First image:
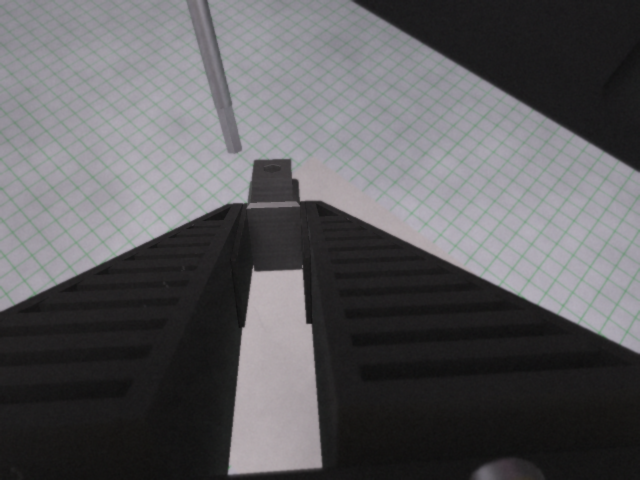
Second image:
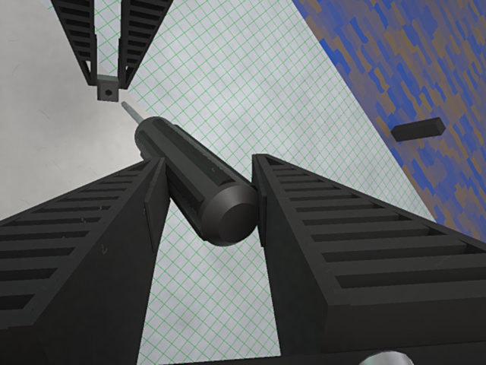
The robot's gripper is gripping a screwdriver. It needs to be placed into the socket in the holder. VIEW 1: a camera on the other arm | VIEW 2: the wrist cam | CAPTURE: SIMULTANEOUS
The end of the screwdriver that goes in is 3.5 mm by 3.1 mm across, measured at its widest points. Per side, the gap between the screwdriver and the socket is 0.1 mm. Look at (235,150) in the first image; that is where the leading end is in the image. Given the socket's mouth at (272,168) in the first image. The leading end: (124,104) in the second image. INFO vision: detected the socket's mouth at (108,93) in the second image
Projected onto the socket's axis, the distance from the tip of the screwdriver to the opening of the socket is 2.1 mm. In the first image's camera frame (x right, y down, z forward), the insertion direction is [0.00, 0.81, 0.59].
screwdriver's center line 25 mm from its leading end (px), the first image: (202,22)
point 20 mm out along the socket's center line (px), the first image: (264,68)
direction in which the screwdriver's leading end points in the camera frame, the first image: [0.10, 0.77, 0.63]
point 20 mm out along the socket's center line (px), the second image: (110,101)
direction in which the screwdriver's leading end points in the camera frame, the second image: [-0.49, -0.40, 0.77]
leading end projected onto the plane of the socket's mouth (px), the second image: (123,103)
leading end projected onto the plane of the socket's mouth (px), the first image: (236,159)

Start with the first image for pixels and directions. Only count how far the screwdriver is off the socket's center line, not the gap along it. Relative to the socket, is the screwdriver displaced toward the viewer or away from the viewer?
Away from the viewer

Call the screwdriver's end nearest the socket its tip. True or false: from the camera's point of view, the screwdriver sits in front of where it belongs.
False

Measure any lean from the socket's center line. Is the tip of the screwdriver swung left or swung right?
It's swung right.

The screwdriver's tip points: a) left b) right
b

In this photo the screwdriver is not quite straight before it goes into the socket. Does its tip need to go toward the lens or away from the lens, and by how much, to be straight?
Toward the lens, 1.7°

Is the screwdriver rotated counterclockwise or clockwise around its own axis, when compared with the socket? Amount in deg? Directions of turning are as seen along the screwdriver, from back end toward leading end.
Can't tell exactly from this view: somewhere between 19.0 degrees clockwise and 9.0 degrees counterclockwise. A closer look or another angle would help.

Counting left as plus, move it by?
-7 mm
